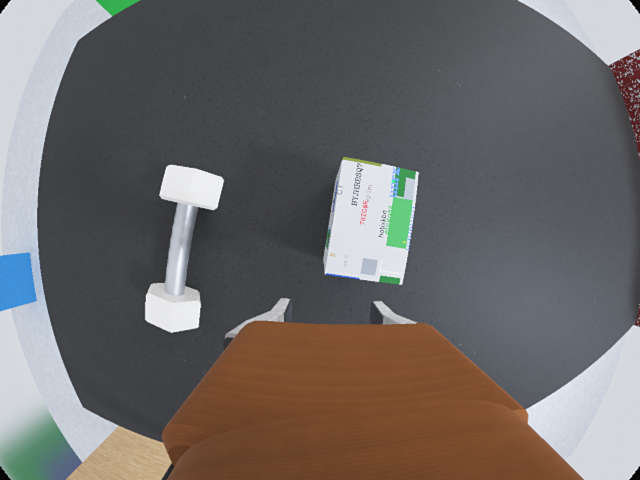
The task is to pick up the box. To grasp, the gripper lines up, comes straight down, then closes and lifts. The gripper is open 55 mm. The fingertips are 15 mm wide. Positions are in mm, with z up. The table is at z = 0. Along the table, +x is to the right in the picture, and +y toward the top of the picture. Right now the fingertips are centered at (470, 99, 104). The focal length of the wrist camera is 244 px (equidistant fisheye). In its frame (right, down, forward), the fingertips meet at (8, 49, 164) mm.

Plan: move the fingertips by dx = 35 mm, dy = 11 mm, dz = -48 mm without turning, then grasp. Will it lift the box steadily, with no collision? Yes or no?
No

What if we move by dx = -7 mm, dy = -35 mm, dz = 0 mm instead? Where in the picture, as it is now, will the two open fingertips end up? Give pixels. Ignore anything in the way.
(283, 352) and (357, 355)

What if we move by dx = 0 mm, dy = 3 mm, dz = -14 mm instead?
(294, 299) and (367, 301)

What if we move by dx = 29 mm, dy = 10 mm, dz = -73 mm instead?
(330, 275) and (384, 276)

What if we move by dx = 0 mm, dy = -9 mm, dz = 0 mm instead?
(292, 320) and (369, 323)

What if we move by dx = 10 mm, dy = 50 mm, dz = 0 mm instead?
(305, 237) and (386, 240)

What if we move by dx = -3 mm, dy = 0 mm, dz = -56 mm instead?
(295, 289) and (355, 291)

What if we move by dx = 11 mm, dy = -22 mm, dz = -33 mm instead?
(309, 321) and (373, 322)

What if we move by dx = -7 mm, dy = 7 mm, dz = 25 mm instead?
(274, 310) and (366, 313)
